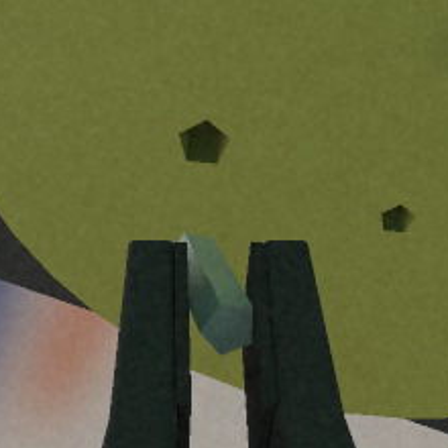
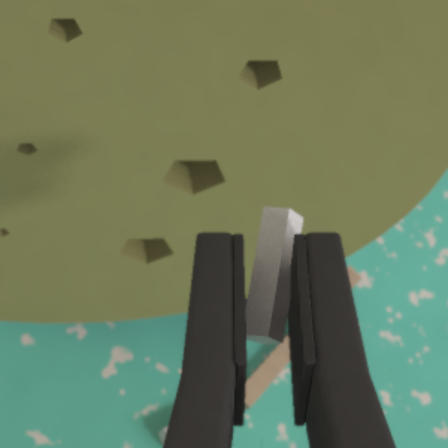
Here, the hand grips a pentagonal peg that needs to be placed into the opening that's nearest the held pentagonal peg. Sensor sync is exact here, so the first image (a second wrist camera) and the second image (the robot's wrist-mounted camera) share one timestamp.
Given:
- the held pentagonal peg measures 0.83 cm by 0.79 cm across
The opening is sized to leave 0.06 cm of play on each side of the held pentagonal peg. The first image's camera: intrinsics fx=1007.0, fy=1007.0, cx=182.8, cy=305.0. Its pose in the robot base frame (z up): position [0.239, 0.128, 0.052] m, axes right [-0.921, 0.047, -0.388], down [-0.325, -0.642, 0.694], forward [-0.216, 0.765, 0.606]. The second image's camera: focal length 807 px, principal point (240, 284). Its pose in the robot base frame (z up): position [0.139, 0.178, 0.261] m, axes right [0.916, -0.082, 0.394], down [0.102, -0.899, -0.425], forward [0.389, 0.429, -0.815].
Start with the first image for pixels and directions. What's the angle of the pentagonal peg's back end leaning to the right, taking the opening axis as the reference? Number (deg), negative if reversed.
14
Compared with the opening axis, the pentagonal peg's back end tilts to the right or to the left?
Right
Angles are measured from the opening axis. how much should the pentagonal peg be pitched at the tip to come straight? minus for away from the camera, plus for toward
+13°
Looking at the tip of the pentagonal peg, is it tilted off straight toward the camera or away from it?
Away
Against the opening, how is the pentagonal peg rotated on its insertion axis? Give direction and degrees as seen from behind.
Anticlockwise 22°
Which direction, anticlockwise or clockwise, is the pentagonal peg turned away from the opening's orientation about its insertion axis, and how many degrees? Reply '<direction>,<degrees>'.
anticlockwise,22
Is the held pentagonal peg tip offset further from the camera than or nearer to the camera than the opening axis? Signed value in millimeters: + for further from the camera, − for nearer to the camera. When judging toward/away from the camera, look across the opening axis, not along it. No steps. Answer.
0.2
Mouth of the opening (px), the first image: (204, 143)
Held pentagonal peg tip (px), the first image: (192, 255)
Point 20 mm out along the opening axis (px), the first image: (200, 204)
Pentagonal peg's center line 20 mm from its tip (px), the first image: (222, 313)
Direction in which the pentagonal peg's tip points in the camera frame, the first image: [-0.20, -0.46, 0.86]
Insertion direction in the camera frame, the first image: [0.05, -0.64, 0.77]
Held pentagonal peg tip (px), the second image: (281, 214)
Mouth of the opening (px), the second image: (260, 73)
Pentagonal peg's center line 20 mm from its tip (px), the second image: (264, 314)
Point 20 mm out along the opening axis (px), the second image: (270, 152)
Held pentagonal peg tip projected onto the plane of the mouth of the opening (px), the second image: (264, 73)
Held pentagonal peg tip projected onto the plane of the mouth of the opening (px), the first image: (200, 144)
